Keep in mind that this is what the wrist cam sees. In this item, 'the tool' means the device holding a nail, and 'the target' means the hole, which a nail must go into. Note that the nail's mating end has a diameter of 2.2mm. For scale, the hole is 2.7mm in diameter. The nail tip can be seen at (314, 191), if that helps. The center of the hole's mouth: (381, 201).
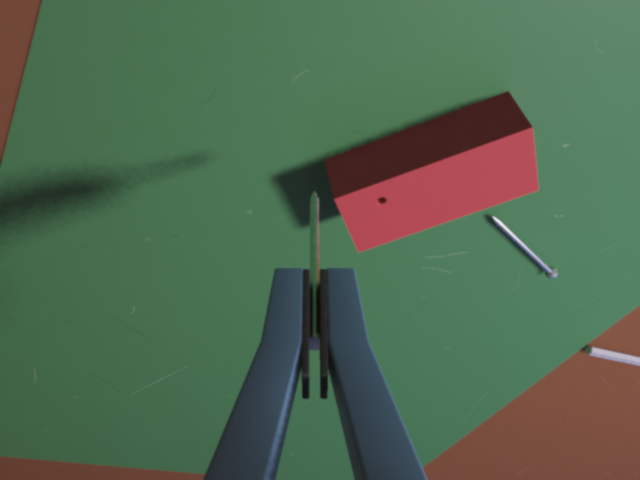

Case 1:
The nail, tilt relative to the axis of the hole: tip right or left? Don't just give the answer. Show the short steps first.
Tip at (314, 191)
30 mm back along its center line: (314, 274)
If it were straight, that would be at (332, 274)
The difference has a component of 17.4 px left
At about 4.26 px/mm, that's 17.4 / 4.26 = 4.1 mm
Its rear end leans asin(4.1 / 30) = 8° that way, so its tip points right
Answer: Right
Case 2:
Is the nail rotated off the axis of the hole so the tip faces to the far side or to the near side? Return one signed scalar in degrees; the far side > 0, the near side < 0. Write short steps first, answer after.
If it were straight, the nail would be seen about 42° from end-on
It's seen about 40° from end-on
Its rear end leans 42 - 40 = 2° to the near side, so its tip points to the far side
Answer: 2
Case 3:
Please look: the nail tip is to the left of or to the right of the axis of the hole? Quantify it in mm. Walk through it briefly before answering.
Tip at (314, 191), hole at (381, 201)
Gap along the axis ≈ 9.2 mm
Pushed straight in, it lands at (309, 169)
Its miss has a component of 60.8 px left
Scale that way ≈ 3.47 px/mm
Offset = 60.8 / 3.47 = 17.5 mm
Answer: 17.5 mm left
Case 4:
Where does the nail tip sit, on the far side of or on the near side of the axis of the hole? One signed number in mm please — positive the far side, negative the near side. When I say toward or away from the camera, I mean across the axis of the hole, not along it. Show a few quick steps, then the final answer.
Tip at (314, 191), hole at (381, 201)
Gap along the axis ≈ 9.2 mm
Pushed straight in, it lands at (309, 169)
Its miss has a component of 50.0 px to the near side
Scale that way ≈ 2.58 px/mm
Offset = 50.0 / 2.58 = 19.4 mm
Answer: -19.4
